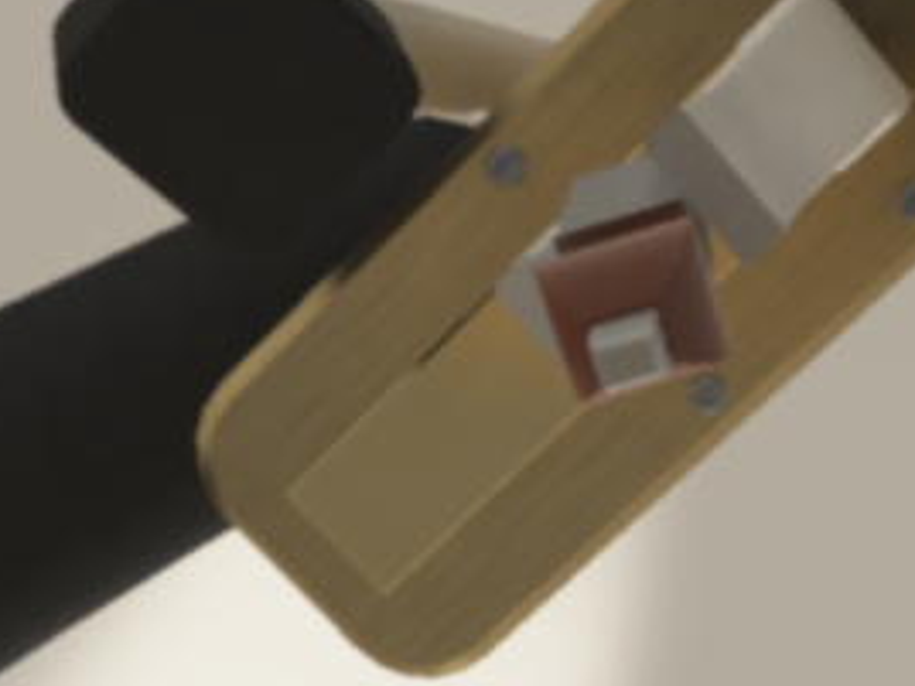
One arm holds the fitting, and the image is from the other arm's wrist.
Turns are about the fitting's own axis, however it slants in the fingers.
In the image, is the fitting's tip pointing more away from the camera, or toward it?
toward
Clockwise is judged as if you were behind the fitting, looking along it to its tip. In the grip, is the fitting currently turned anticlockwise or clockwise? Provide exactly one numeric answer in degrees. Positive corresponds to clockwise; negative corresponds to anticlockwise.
-26
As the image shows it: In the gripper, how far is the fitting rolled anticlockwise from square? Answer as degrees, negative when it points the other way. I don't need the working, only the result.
-26
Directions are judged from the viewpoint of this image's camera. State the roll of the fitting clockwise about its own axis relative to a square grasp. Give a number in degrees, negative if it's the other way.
26
